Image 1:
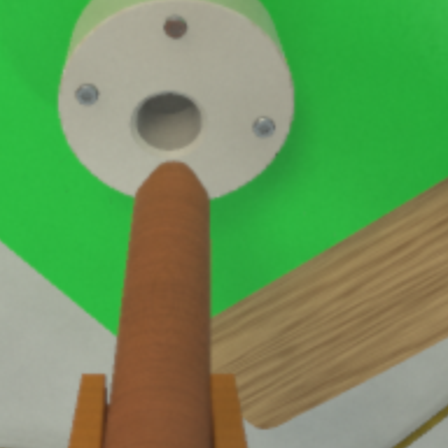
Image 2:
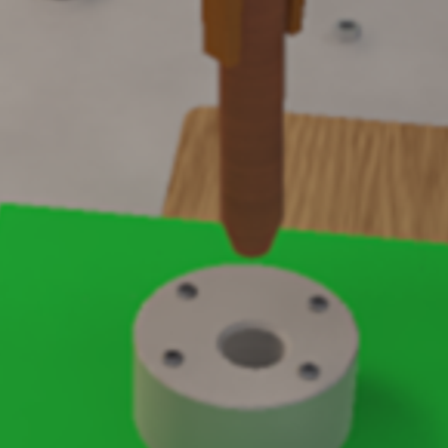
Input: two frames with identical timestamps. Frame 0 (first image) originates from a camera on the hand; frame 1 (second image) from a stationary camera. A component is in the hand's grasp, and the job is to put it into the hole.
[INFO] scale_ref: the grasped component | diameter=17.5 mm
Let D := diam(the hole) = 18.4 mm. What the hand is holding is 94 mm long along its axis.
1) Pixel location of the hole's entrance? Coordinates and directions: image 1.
(169, 125)

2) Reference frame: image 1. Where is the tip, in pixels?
(173, 179)

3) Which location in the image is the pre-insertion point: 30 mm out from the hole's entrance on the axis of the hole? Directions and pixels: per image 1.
(170, 184)

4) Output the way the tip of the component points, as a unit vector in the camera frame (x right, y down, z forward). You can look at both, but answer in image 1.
[0.04, -0.66, 0.75]

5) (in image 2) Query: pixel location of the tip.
(251, 246)

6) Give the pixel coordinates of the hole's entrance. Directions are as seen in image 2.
(254, 344)

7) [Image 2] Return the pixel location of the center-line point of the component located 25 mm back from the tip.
(251, 173)

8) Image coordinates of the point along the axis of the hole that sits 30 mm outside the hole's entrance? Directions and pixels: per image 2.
(258, 262)

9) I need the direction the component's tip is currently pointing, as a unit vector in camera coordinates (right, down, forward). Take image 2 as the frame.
[0.02, 0.72, 0.70]

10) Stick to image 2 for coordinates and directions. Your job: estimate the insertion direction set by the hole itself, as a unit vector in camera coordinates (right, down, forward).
[-0.02, 0.73, 0.68]

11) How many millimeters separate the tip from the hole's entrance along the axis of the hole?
33.2 mm

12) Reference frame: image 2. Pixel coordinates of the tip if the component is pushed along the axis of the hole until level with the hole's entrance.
(247, 337)

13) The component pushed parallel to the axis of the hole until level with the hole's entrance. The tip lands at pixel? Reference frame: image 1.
(171, 114)

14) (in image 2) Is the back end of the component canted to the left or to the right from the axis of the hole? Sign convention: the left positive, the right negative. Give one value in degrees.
2

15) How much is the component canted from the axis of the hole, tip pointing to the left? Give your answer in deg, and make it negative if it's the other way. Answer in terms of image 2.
-2

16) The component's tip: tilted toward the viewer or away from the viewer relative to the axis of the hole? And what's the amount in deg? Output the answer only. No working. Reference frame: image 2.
1° away

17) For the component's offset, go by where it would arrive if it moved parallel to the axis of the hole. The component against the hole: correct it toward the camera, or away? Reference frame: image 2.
toward the camera

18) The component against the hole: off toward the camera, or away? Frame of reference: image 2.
away
